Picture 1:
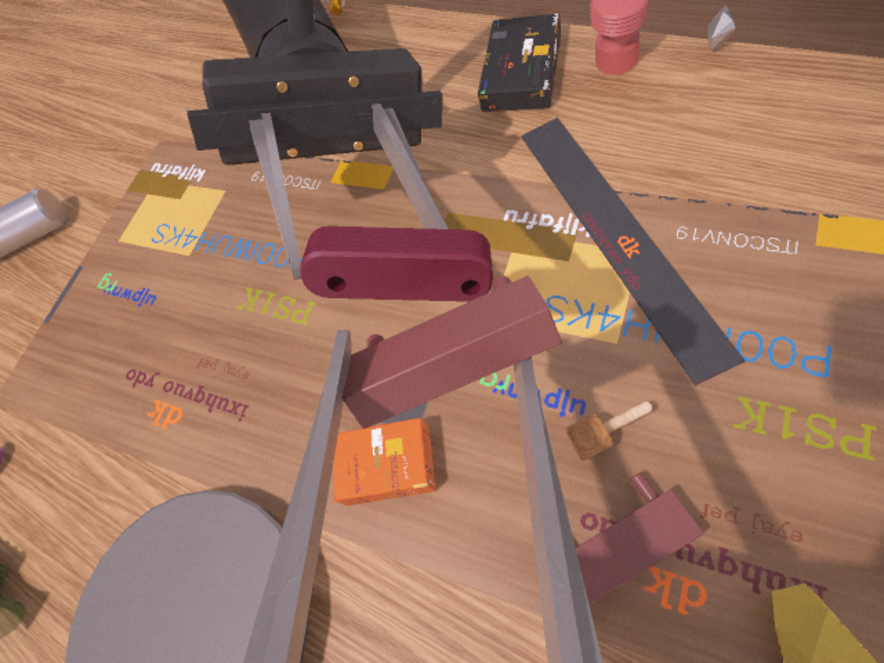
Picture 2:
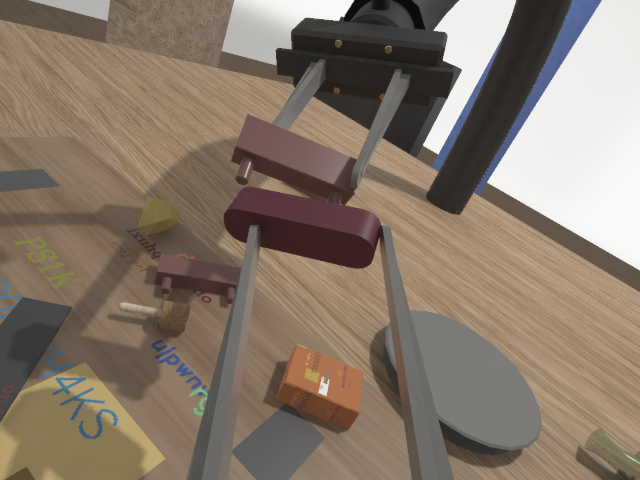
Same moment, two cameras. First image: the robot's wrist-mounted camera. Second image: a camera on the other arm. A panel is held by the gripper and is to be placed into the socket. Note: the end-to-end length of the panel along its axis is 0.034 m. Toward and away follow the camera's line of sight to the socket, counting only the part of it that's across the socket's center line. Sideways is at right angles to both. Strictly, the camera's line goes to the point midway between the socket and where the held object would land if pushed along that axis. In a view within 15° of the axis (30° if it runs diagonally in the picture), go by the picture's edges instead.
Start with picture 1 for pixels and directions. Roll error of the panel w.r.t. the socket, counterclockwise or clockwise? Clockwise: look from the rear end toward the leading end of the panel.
Counterclockwise
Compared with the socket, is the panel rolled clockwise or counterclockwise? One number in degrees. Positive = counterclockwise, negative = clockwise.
25
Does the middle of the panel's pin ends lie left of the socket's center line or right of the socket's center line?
Right
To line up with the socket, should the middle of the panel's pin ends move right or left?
Left
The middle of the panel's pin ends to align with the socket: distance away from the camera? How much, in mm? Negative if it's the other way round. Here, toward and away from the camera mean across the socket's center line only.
-1.4
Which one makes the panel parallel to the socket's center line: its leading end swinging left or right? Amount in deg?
6 degrees right
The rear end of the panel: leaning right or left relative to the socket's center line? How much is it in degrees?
6 degrees right
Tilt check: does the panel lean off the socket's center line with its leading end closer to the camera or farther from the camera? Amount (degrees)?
14 degrees farther
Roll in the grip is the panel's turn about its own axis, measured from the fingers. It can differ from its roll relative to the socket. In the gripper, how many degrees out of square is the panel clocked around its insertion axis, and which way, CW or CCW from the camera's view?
26° CCW
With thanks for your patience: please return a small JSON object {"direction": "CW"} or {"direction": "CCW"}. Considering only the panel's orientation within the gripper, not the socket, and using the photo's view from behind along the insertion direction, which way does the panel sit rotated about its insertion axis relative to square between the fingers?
{"direction": "CCW"}
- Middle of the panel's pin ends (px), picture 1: [438, 313]
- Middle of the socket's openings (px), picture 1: [403, 285]
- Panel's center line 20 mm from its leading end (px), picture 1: [445, 345]
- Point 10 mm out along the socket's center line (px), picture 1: [402, 305]
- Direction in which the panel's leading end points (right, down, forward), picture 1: [-0.12, -0.49, 0.86]
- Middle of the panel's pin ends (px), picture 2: [287, 198]
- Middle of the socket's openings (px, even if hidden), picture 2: [303, 217]
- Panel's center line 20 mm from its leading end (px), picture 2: [296, 166]
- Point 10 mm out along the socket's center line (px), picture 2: [310, 202]
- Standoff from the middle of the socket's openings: 11.4 mm
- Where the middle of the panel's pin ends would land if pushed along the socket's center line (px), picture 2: [278, 214]
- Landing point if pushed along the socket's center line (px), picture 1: [438, 291]
